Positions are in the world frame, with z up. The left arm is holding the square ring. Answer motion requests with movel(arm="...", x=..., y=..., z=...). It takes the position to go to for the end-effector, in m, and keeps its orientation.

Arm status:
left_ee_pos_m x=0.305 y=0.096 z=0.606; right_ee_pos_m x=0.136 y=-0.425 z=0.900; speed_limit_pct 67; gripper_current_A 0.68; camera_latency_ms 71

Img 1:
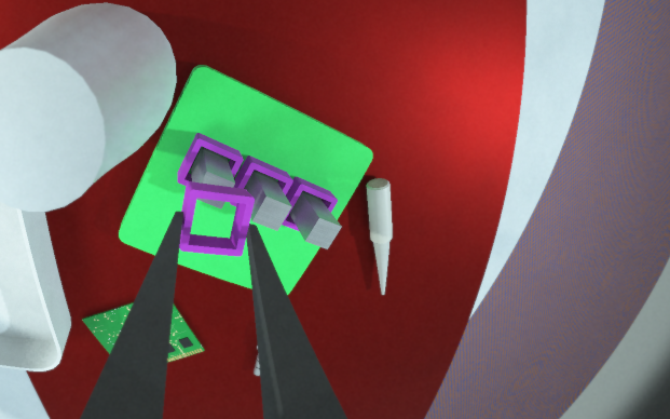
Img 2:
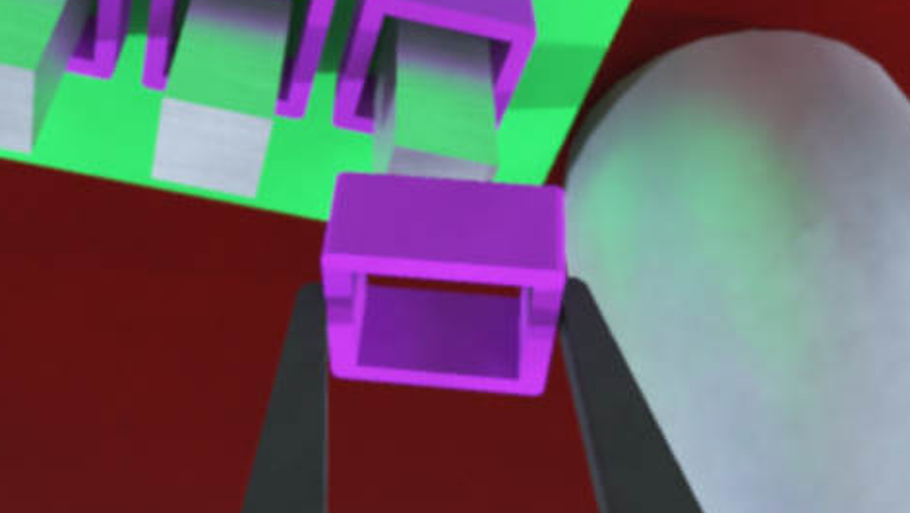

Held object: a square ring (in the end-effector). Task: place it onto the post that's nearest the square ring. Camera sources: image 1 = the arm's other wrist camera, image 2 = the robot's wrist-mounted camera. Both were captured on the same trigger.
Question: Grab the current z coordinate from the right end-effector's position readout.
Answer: 0.900
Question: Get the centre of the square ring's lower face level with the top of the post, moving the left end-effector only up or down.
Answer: movel(arm="left", x=0.305, y=0.096, z=0.592)
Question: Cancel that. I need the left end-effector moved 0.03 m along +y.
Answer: movel(arm="left", x=0.305, y=0.126, z=0.606)
